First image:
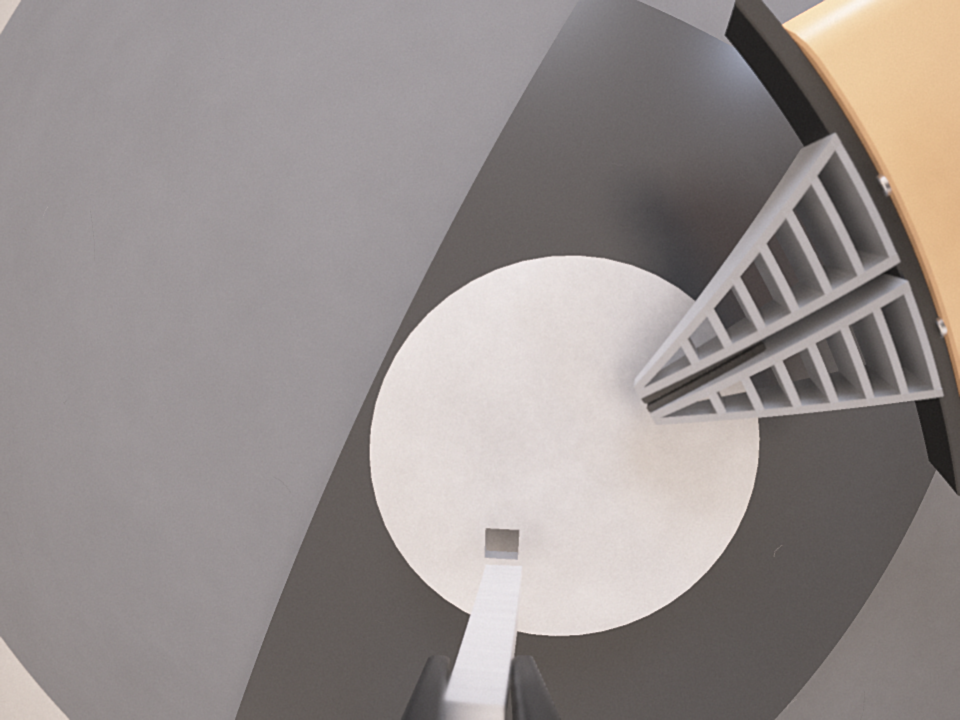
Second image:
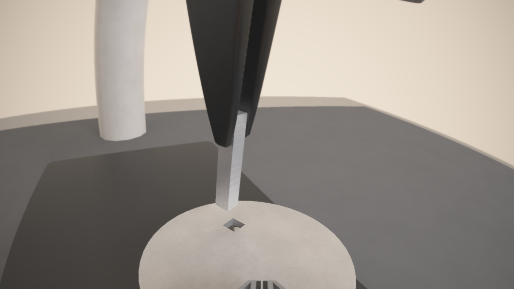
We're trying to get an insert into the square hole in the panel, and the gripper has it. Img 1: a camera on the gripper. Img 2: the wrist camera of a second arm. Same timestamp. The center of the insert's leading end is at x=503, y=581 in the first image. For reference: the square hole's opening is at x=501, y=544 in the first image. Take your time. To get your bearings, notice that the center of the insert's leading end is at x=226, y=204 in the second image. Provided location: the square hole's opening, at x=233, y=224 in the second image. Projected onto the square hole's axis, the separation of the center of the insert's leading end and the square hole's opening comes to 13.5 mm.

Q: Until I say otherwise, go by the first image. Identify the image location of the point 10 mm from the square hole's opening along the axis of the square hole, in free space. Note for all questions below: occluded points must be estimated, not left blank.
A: x=499, y=559
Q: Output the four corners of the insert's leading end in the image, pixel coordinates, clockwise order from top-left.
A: x=486, y=564, x=521, y=566, x=520, y=596, x=485, y=595
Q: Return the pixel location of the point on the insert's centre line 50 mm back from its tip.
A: x=477, y=706
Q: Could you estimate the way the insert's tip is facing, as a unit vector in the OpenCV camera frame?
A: [0.13, 0.02, 0.99]
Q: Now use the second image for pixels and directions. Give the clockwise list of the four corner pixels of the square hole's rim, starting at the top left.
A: x=222, y=225, x=233, y=218, x=245, y=224, x=235, y=232
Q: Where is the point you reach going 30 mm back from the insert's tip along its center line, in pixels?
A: x=230, y=157
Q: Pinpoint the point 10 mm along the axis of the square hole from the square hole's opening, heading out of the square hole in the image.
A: x=234, y=211
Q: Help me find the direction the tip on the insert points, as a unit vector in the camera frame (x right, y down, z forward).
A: [-0.13, 0.92, 0.37]
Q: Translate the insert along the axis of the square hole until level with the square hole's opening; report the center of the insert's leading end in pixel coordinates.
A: x=226, y=222
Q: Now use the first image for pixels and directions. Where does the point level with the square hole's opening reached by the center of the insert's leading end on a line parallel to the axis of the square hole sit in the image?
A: x=506, y=558
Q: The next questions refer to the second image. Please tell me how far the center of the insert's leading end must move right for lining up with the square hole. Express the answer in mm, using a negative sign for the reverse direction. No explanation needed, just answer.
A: +4
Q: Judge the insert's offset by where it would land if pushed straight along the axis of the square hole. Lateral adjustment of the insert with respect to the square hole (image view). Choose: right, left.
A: Right
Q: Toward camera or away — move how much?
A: 2 mm toward the camera.
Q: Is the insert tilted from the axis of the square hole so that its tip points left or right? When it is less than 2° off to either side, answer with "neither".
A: Left
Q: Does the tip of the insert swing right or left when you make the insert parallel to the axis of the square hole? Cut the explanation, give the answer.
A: Right
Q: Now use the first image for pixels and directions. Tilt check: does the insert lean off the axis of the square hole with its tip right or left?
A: Right
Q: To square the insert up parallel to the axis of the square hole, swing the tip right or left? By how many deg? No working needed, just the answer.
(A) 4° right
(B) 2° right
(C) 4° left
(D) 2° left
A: D
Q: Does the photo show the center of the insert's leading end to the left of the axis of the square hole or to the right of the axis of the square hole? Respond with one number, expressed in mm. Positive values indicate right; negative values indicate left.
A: +2
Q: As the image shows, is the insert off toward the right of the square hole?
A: Yes
